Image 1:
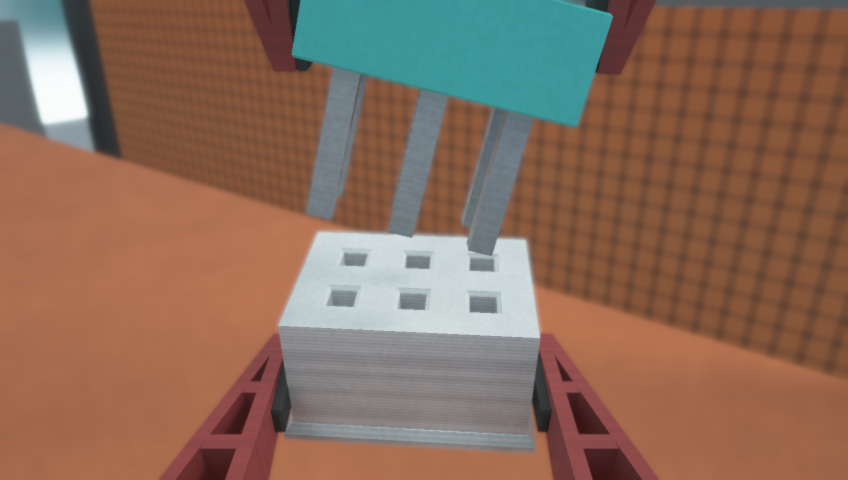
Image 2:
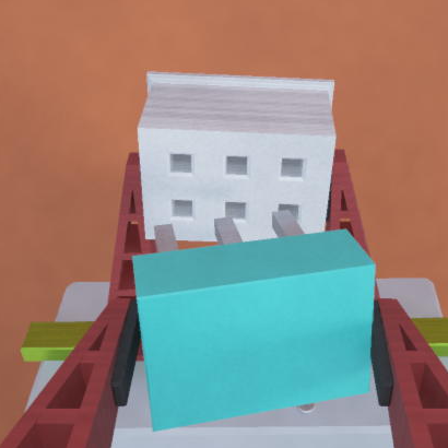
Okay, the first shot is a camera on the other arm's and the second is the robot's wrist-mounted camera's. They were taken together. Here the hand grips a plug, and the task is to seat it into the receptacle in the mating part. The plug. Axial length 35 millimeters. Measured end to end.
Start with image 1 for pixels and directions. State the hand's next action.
Tilt the plug's back end 14 degrees left and 12 degrees towards the camera, pivoting on its leading end. Roll it 3 degrees clockwise, as seen from its back end. Shift the plug 2.1 mm right and 5.2 mm away from the camera. Then guide it straight in.
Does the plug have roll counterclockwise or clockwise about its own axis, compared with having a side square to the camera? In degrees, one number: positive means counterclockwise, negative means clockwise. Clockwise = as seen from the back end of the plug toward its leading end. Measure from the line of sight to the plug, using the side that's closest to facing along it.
3
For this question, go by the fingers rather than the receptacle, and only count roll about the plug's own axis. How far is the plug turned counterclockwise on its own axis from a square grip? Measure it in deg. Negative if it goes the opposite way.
1
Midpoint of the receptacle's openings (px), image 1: [415, 278]
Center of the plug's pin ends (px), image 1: [401, 219]
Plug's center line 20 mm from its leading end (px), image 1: [432, 92]
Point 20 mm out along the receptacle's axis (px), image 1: [414, 175]
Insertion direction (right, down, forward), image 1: [0.00, 0.85, 0.52]
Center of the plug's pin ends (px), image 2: [224, 252]
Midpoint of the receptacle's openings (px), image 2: [235, 190]
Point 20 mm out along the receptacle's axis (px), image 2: [231, 247]
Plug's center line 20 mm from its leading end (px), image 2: [244, 301]
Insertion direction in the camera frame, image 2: [0.00, -0.58, 0.81]
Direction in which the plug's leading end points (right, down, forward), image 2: [-0.23, -0.38, 0.90]
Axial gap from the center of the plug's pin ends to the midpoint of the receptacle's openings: 15.0 mm
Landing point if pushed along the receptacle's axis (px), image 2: [228, 209]
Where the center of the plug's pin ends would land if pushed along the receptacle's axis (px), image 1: [403, 295]
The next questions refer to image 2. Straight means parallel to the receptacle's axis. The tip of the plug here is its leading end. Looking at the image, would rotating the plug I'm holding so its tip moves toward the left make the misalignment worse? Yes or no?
Yes
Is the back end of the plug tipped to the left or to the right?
right
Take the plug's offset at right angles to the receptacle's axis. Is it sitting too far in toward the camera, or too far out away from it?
Too far out away from it
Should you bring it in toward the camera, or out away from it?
In toward the camera
